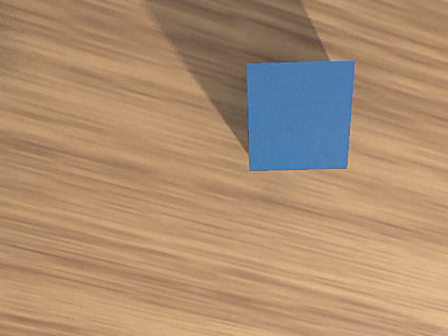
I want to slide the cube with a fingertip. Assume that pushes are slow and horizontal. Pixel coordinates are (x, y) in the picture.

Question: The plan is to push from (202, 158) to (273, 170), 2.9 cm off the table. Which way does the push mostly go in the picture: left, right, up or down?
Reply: right

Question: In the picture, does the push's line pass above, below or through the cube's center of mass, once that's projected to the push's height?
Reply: Below it

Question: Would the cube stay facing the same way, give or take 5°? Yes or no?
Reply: No
